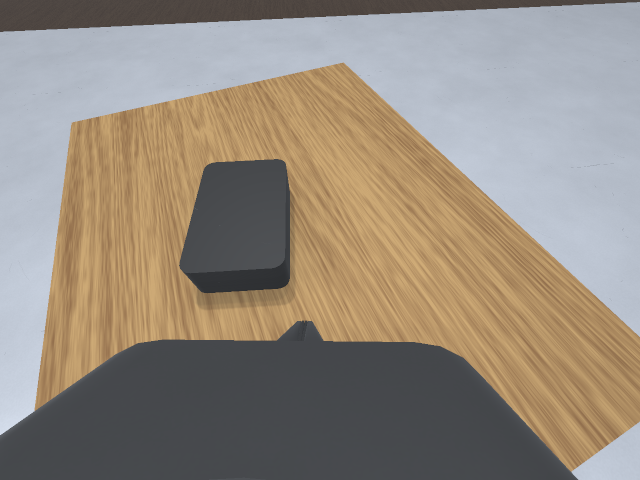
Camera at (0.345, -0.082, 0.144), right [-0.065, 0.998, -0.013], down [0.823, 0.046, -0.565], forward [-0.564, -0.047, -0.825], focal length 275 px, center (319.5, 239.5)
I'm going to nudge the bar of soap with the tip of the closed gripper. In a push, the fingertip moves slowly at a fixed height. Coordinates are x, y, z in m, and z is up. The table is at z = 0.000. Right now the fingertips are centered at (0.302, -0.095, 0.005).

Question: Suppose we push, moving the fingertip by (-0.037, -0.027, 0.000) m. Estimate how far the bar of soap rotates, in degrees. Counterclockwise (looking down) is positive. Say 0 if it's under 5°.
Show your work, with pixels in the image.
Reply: The push goes from (304, 325) to (265, 259).
In the image, it goes mostly up.
The center of mass is at (244, 220). Projected to the push's height, it's at (247, 228).
The push's line passes through the center of mass.
Pushing up, through the center of mass, slides it with almost no turn.
Answer: 0
